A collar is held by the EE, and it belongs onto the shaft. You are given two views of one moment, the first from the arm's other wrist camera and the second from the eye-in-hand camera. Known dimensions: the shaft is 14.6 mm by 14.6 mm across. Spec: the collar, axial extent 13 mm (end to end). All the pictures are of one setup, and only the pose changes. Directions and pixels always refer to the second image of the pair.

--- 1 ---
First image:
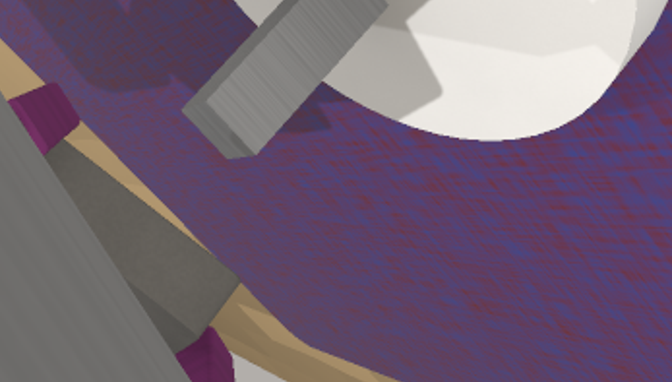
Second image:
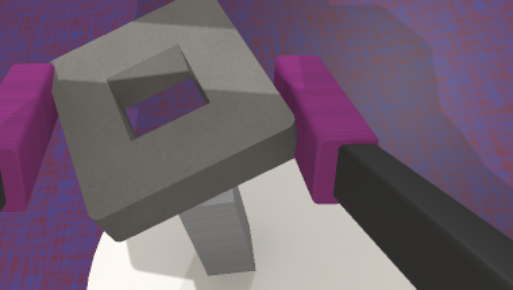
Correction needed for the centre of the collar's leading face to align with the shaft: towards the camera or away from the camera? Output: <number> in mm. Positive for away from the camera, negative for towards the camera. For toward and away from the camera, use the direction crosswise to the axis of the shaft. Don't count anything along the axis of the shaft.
-0.6
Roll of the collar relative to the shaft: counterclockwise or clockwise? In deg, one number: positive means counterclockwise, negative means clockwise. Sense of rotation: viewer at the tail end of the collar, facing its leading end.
18
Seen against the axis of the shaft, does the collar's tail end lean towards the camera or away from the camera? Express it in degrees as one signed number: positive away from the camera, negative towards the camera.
-5

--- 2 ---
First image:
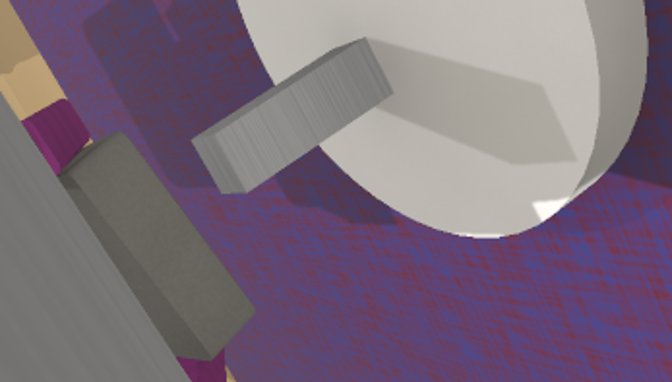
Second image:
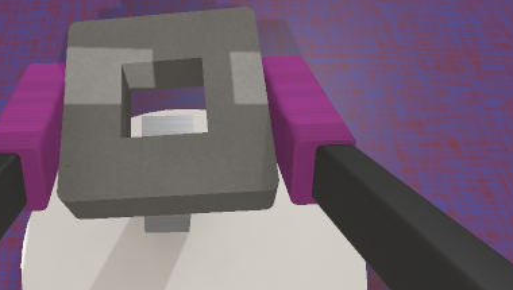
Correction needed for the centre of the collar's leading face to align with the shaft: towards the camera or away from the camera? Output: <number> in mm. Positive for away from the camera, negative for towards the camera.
14.7
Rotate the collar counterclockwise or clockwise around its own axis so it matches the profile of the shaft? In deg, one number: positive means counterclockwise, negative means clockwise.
0
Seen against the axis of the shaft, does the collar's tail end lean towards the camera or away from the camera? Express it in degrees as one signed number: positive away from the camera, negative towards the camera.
-12

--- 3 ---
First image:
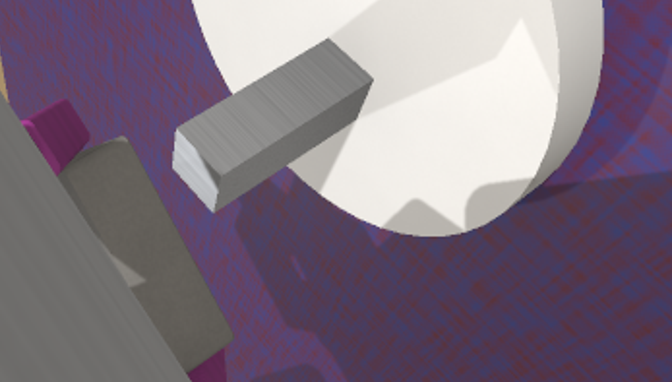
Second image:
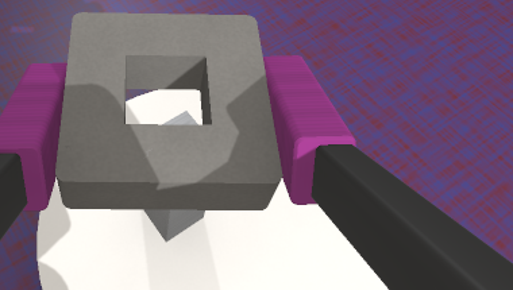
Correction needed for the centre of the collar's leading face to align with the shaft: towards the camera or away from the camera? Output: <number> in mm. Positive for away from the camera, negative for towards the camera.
6.0
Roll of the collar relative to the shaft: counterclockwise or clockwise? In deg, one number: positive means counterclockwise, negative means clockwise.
-34
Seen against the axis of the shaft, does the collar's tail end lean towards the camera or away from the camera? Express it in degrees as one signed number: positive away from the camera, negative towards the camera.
0
